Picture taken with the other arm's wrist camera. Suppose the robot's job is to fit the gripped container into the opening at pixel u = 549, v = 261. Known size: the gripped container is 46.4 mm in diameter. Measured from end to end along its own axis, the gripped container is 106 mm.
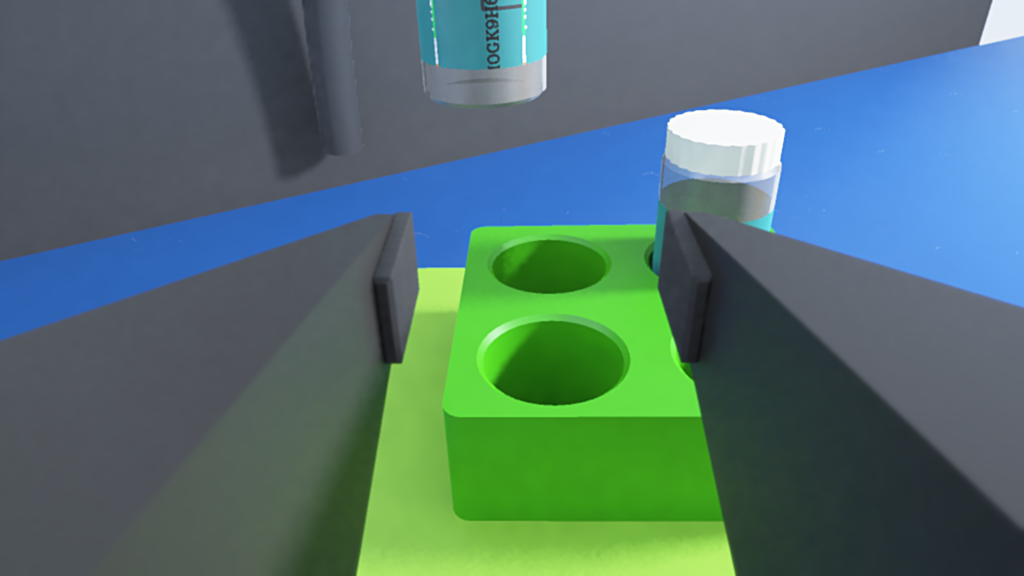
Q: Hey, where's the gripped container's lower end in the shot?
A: (485, 92)
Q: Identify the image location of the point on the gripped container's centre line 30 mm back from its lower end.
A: (481, 8)
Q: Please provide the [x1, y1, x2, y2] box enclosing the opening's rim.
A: [492, 236, 606, 291]
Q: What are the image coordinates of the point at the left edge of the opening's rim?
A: (491, 263)
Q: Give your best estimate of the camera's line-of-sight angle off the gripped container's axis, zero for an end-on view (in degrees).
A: 75°
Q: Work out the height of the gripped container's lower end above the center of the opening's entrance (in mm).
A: 75.7 mm
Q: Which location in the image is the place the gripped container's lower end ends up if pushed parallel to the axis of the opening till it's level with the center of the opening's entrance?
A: (493, 265)
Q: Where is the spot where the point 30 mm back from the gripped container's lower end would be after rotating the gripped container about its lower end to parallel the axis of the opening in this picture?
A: (481, 8)
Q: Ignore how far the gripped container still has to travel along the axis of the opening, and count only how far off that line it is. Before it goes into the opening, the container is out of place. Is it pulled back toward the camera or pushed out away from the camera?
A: Pulled back
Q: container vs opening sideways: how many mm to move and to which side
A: 24.4 mm, right
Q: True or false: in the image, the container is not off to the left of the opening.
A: False
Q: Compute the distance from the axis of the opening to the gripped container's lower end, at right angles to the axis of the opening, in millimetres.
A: 24.5 mm
